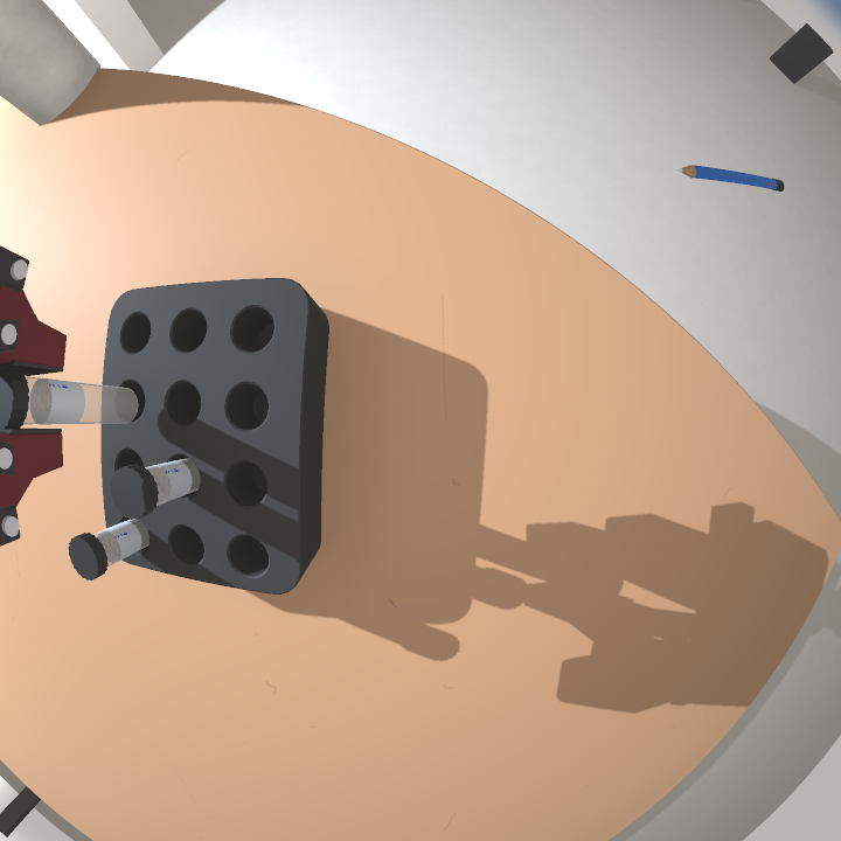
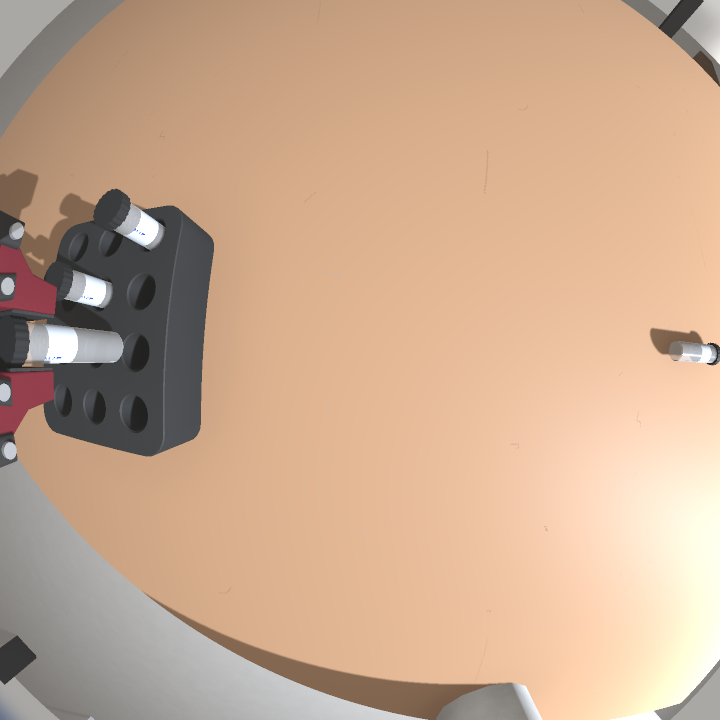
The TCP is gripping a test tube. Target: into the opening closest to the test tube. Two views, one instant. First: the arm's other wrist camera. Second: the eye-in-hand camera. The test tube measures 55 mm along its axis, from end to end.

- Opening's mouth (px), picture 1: (129, 401)
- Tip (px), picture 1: (127, 405)
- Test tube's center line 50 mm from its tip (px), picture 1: (15, 399)
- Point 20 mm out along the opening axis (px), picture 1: (94, 400)
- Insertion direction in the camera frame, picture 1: [-0.02, -0.02, 1.00]
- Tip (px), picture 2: (113, 347)
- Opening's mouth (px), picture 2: (134, 352)
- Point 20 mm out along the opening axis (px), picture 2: (103, 349)
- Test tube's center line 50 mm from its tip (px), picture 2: (17, 342)
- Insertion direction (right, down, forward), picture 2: [0.02, 0.02, 1.00]
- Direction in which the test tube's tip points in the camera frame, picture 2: [0.00, 0.00, 1.00]
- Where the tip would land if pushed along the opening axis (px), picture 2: (125, 348)
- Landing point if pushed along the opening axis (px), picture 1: (140, 405)

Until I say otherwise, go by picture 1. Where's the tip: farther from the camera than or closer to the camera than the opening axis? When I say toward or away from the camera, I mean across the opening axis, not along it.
Closer

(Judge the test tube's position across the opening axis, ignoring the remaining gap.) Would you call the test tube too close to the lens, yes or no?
Yes

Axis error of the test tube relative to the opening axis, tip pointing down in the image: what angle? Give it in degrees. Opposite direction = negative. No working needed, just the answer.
1

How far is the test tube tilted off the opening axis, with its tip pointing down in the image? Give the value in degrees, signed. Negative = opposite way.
1

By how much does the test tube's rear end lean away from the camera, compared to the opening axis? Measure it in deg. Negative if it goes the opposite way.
1

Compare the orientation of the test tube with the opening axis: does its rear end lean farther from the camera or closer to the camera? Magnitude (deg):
Farther, 1°
